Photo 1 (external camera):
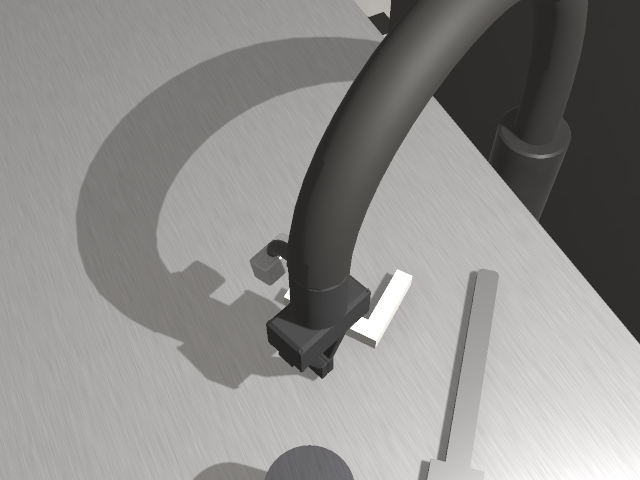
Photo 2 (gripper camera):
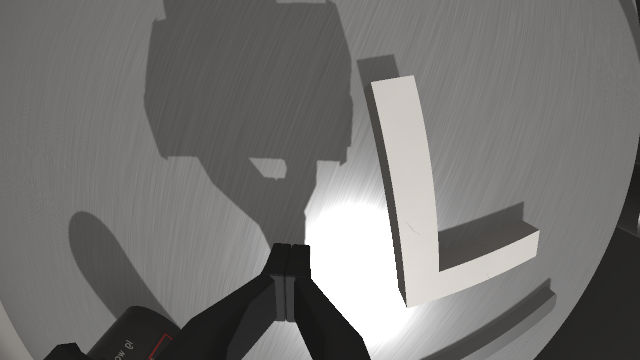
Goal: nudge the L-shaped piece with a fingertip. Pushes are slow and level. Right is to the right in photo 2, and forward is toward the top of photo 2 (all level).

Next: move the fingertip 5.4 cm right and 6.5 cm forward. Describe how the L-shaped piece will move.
It slides, and turns clockwise by about 20° (seen from above).

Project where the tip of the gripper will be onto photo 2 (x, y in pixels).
(417, 125)
